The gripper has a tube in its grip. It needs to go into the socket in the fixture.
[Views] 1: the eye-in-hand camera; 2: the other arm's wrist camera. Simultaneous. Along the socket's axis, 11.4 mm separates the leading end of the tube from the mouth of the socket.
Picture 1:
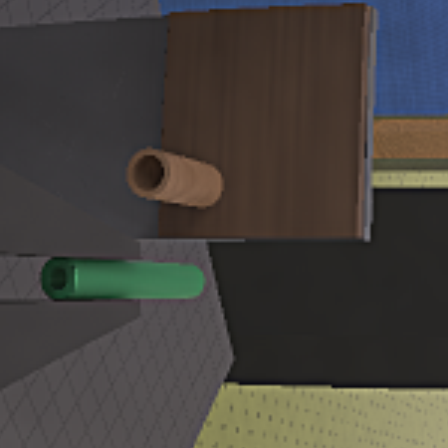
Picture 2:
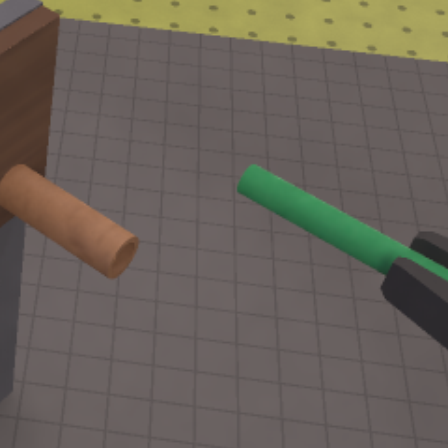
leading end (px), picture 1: (189, 281)
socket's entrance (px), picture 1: (148, 172)
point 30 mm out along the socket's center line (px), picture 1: (80, 157)
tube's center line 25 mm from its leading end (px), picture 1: (135, 280)
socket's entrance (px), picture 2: (123, 258)
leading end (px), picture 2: (246, 178)
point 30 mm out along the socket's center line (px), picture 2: (250, 341)
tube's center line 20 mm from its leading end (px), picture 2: (336, 228)
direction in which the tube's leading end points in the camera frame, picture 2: [-0.74, -0.48, 0.47]
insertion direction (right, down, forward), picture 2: [-0.74, -0.50, 0.45]
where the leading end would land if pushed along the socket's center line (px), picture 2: (198, 150)
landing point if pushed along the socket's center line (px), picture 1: (211, 281)

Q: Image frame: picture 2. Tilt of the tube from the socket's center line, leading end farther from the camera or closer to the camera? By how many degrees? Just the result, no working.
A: 1° farther

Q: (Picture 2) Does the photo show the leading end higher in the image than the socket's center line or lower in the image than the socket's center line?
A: higher

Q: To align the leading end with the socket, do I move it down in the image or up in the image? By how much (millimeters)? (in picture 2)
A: 26.2 mm down

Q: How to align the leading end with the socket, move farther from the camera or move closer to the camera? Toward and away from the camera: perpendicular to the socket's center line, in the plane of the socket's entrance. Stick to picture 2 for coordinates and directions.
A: closer

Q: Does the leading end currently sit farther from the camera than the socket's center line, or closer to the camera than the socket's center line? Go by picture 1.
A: closer

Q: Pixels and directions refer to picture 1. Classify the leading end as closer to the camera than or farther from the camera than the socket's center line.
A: closer
